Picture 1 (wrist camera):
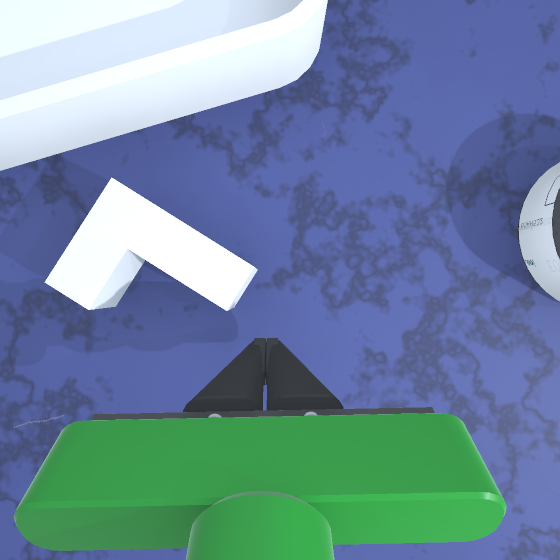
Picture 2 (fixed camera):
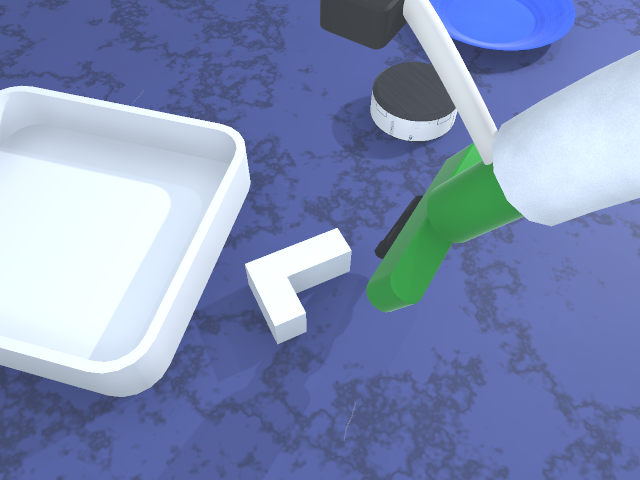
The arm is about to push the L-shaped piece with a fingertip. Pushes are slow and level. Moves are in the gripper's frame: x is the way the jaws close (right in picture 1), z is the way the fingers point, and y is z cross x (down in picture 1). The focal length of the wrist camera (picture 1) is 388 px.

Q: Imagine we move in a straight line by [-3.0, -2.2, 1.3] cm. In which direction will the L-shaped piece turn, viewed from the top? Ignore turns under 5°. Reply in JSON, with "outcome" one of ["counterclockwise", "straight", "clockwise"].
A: {"outcome": "straight"}
